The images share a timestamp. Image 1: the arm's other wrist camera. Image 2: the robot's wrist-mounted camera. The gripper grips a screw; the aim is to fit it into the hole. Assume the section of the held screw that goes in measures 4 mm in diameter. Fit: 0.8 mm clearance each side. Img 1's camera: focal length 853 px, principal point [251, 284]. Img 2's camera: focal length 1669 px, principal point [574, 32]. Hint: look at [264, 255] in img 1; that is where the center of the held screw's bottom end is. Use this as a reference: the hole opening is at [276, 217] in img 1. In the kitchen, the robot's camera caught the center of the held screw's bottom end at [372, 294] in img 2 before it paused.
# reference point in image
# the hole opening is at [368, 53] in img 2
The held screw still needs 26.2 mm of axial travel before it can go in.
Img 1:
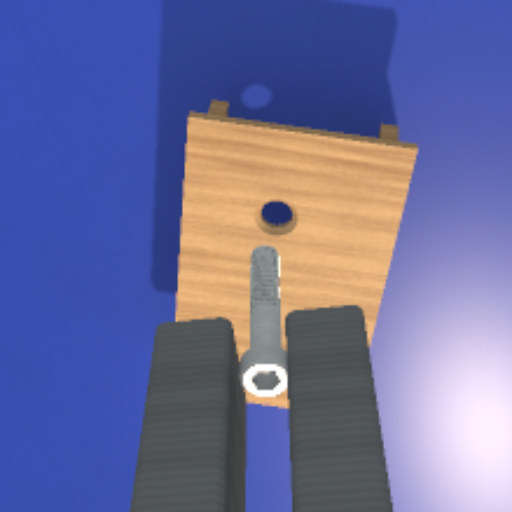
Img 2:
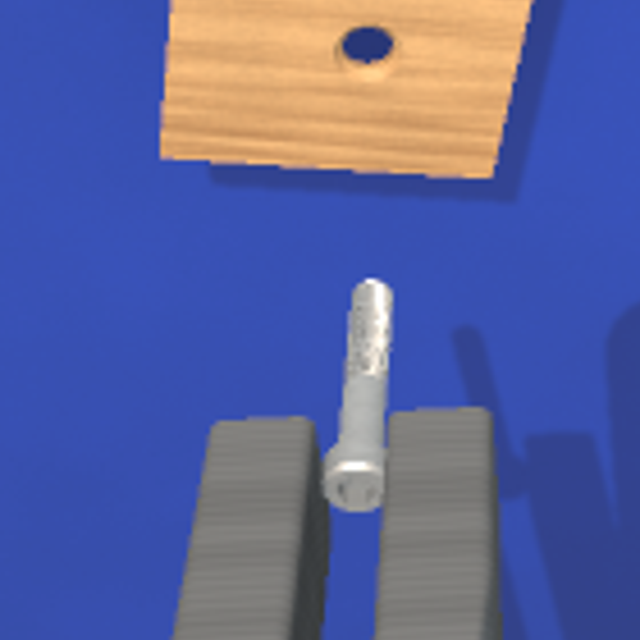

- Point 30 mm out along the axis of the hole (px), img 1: [259, 328]
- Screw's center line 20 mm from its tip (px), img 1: [265, 354]
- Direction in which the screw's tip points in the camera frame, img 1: [0.01, -0.62, 0.79]
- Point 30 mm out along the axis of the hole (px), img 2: [381, 246]
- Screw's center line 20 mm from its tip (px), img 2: [360, 450]
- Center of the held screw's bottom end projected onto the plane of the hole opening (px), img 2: [362, 126]
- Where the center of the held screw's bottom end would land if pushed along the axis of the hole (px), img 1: [279, 165]
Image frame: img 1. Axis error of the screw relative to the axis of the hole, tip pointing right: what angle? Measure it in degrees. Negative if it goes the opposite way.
-6
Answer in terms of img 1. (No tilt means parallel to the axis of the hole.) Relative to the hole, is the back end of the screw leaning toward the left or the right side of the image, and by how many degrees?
Toward the right side, 6 degrees
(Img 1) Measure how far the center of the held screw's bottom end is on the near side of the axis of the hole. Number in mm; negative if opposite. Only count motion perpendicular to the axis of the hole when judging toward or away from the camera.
+10
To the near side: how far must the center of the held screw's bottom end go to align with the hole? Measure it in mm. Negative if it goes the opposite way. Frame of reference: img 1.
-10
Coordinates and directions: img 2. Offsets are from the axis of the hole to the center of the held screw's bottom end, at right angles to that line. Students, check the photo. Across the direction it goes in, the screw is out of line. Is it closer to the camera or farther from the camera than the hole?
Farther
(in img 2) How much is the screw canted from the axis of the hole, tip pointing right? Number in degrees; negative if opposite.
+5
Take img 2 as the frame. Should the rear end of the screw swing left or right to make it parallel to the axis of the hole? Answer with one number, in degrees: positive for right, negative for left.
+5
